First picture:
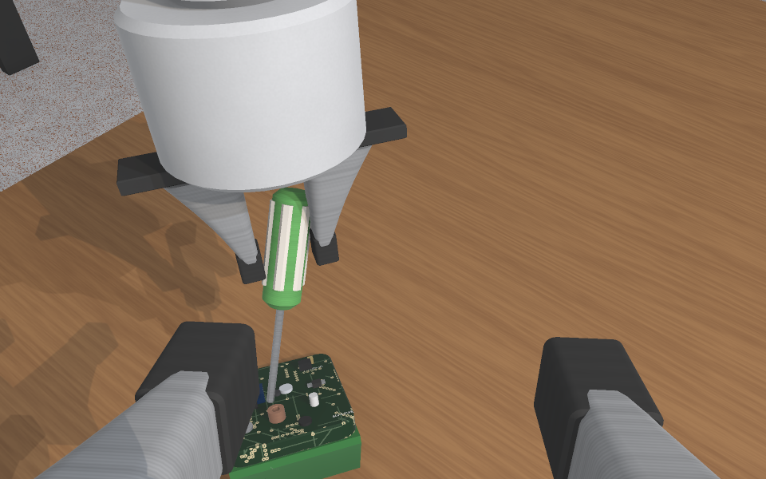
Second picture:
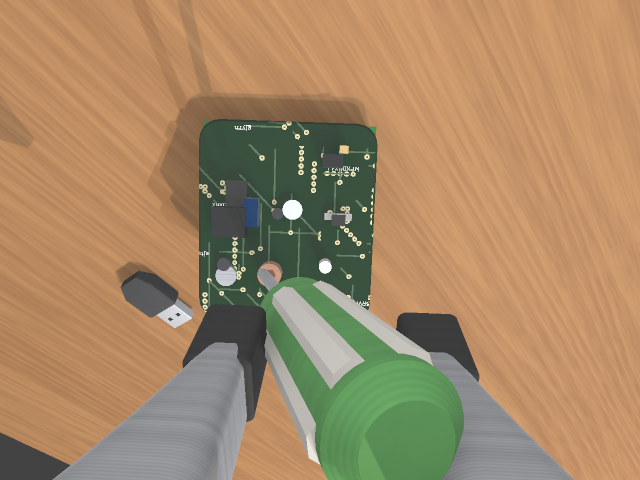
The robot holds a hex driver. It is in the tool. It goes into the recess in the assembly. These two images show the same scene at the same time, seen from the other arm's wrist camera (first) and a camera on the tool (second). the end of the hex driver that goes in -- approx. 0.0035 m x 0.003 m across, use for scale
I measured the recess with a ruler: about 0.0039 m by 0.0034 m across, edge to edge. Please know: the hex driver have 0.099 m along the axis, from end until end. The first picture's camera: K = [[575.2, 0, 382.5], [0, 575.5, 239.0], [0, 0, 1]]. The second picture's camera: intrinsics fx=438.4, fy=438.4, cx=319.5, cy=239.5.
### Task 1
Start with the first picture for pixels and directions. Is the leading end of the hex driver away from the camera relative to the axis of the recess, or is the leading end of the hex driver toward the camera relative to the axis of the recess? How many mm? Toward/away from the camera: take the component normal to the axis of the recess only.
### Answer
1 mm away
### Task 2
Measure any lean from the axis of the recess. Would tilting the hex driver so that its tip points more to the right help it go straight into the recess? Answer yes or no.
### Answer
yes
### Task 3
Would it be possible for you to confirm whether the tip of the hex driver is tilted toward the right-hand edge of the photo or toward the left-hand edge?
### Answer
It is tilted toward the left-hand edge.
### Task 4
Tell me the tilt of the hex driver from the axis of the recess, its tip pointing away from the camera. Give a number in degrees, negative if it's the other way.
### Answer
-1
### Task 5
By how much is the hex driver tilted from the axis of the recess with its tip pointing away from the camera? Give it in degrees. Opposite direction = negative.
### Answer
-1
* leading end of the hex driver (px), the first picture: [270, 401]
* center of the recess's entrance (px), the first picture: [275, 408]
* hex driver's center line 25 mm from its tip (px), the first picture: [275, 351]
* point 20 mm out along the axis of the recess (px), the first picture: [268, 371]
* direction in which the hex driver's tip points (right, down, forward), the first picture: [-0.15, 0.96, 0.24]
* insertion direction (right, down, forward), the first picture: [0.11, 0.94, 0.33]
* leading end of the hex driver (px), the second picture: [262, 272]
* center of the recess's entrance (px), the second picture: [269, 275]
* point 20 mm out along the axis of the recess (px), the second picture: [261, 290]
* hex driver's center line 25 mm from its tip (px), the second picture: [276, 290]
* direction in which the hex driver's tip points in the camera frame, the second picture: [-0.27, -0.11, 0.96]
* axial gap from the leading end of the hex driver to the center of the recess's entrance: 4 mm
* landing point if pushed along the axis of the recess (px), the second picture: [263, 270]
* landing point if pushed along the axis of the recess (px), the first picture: [271, 408]
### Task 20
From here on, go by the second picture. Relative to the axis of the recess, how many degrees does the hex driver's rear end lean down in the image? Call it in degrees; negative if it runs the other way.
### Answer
-1
